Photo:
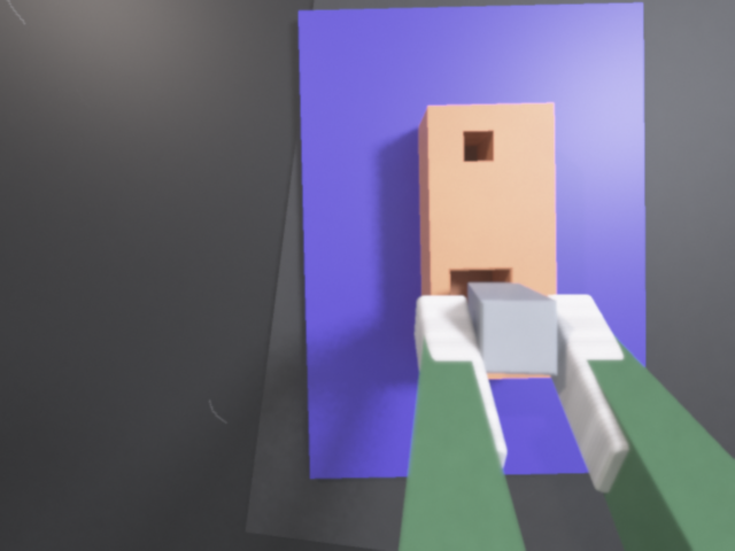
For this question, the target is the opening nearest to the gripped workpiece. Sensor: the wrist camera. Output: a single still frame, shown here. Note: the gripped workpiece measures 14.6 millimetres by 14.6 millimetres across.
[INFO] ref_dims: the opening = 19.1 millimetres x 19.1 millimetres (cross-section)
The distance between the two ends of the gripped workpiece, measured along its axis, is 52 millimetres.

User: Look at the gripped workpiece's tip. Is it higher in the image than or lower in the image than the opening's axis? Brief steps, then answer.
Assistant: Tip at [493, 307], opening at [481, 300]
Gap along the axis ≈ 9.7 mm
Pushed straight in, it lands at [485, 304]
Its miss has a component of 4.1 px down in the image
Scale that way ≈ 3.17 px/mm
Offset = 4.1 / 3.17 = 1.3 mm
So: Lower
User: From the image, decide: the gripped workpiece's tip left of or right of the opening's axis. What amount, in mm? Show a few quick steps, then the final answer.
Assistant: Tip at [493, 307], opening at [481, 300]
Gap along the axis ≈ 9.7 mm
Pushed straight in, it lands at [485, 304]
Its miss has a component of 4.4 px right
Scale that way ≈ 3.18 px/mm
Offset = 4.4 / 3.18 = 1.4 mm
So: Right, 1.4 mm
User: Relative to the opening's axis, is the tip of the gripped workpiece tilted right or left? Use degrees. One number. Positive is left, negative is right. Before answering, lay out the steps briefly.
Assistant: Tip at [493, 307]
50 mm back along its center line: [516, 335]
If it were straight, that would be at [556, 334]
The difference has a component of 38.9 px left
At about 5.01 px/mm, that's 38.9 / 5.01 = 7.8 mm
Its back end leans asin(7.8 / 50) = 9° that way, so its tip points right
So: -9
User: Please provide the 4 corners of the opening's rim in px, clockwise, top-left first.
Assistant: [450, 270], [510, 269], [511, 329], [451, 331]
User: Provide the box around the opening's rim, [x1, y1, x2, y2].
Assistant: [450, 269, 511, 331]
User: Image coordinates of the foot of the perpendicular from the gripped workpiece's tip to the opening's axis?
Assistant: [488, 303]
